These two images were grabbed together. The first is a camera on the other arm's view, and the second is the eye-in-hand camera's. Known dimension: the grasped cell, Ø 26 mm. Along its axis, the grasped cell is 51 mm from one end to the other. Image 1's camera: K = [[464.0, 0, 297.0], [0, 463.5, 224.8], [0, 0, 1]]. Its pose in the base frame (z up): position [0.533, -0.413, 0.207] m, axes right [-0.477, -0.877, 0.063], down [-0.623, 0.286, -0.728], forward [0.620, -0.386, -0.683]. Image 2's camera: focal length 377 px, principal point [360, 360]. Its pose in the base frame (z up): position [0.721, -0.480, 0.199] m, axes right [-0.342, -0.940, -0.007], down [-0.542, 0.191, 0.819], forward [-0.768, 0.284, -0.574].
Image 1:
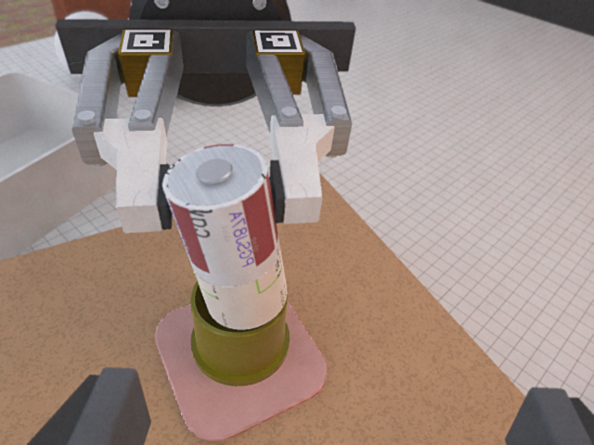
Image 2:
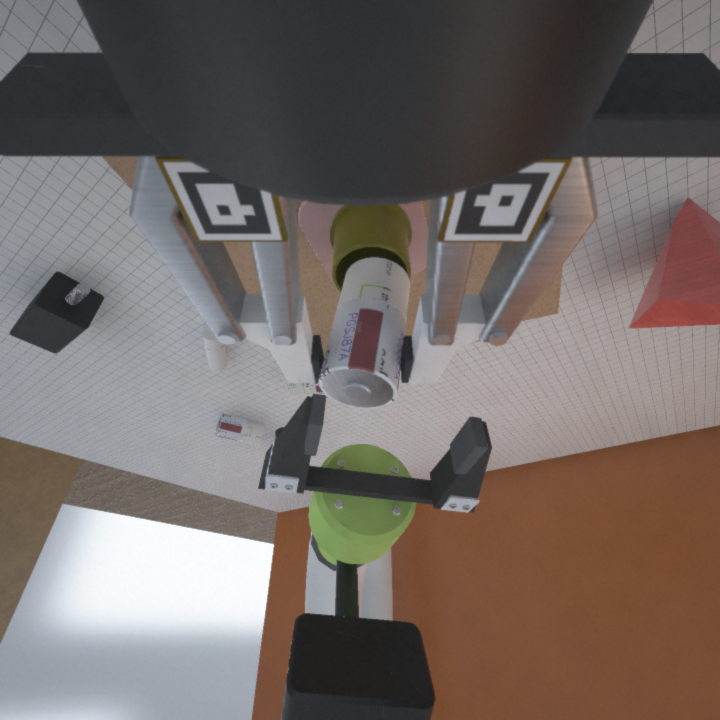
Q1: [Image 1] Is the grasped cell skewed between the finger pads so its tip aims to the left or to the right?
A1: right
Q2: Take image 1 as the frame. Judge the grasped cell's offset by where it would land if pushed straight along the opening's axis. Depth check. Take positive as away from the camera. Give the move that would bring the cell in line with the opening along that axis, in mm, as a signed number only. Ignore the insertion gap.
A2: +1.7
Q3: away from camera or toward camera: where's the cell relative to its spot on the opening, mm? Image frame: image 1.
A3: toward camera, 1.7 mm
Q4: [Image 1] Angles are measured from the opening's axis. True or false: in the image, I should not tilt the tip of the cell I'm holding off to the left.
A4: False
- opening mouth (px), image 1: [239, 295]
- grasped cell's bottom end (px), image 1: [247, 295]
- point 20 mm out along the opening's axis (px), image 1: [237, 253]
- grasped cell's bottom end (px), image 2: [377, 282]
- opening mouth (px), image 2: [371, 276]
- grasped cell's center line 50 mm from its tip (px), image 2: [357, 389]
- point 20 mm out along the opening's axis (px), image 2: [371, 313]
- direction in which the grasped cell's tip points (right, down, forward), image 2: [0.15, -0.81, 0.57]
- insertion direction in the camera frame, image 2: [0.01, -0.82, 0.57]
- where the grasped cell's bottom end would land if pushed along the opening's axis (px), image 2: [377, 279]
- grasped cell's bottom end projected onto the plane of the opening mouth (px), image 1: [247, 299]
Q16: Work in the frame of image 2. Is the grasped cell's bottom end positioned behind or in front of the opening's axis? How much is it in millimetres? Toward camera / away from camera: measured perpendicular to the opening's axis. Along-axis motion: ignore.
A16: behind, 2.0 mm
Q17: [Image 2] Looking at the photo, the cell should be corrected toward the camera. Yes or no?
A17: Yes
